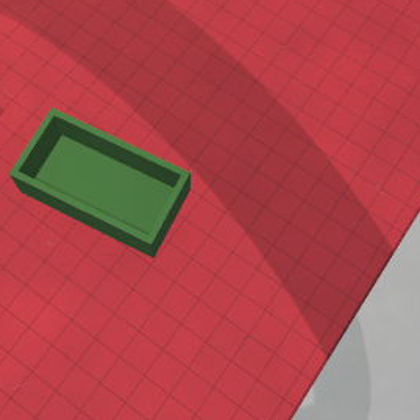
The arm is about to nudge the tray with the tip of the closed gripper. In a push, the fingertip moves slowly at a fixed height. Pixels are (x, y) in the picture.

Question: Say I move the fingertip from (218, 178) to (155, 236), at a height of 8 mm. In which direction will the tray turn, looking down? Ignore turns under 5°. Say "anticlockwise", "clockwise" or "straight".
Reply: clockwise
